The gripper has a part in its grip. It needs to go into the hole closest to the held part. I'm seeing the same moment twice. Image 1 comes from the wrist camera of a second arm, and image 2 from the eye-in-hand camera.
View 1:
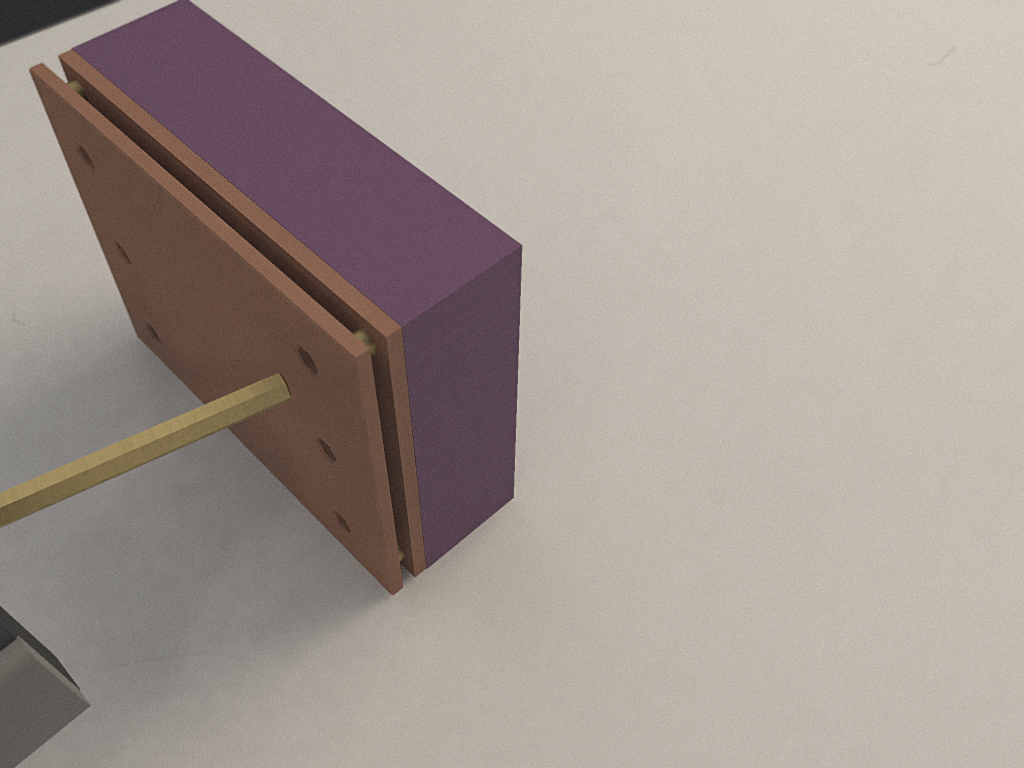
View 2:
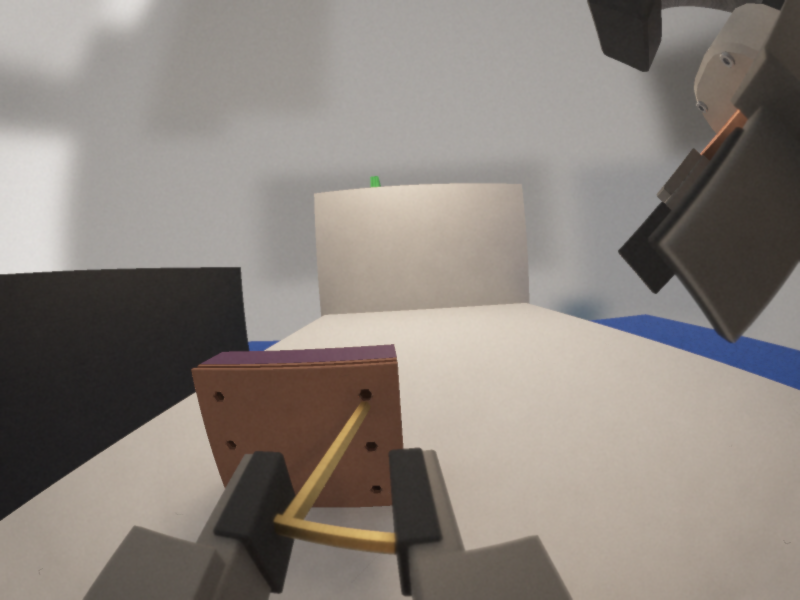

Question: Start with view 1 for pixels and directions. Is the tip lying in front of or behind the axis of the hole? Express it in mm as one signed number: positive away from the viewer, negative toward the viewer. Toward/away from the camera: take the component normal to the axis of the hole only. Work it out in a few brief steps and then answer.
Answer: View 1: tip at [285, 385], hole at [306, 361]
View 2: tip at [365, 406], hole at [365, 395]
Let g be the gap along the axis, d the offset away from view 1's camera, and s the offset downward in view 1
s ≈ 1.5 mm
In view 1 it looks 5.1 mm out along the axis: 0.95 g + 0.3 d = 5.1
In view 2 it looks 4.6 mm out along the axis: 0.39 g + 0.83 d + 0.41 s = 4.6
Solving: g = 4.5 mm, d = 2.7 mm
Answer: 2.7
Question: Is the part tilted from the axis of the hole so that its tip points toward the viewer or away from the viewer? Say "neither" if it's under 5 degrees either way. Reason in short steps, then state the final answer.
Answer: If it were straight, the part would be seen about 74° from end-on
It's seen about 82° from end-on
Its back end leans 82 - 74 = 8° away from the viewer, so its tip points toward the viewer
Answer: Toward
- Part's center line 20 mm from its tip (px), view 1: [173, 435]
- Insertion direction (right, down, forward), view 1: [0.72, -0.54, 0.43]
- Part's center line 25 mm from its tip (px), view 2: [347, 434]
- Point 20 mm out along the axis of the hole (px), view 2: [363, 415]
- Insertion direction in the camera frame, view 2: [-0.07, -0.09, 0.99]
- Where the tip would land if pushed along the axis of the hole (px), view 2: [365, 401]
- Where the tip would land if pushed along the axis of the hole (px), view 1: [307, 371]
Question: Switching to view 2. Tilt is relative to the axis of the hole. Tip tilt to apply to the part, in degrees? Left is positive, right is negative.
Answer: +12°
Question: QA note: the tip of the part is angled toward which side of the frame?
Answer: Right
